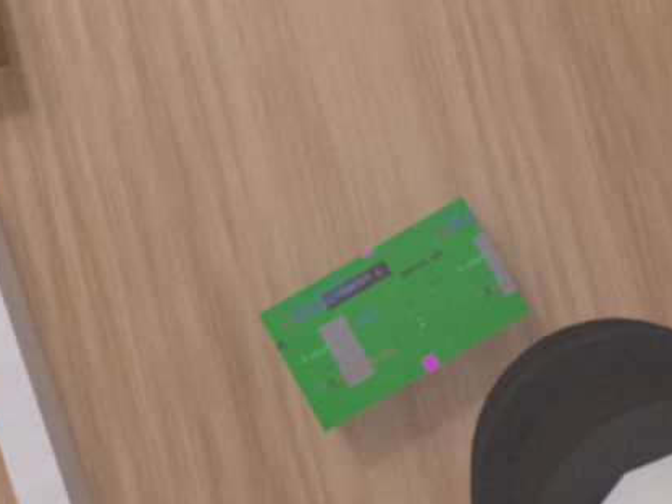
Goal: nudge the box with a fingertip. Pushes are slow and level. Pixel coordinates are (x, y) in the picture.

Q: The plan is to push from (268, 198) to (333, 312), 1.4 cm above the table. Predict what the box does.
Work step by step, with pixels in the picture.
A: In the picture, it goes mostly down.
The center of mass is at (396, 311).
The push's line passes left of the center of mass.
Pushing down, left of the center of mass, turns it counterclockwise.
Answer: It slides, and turns counterclockwise by about 15° (seen from above).
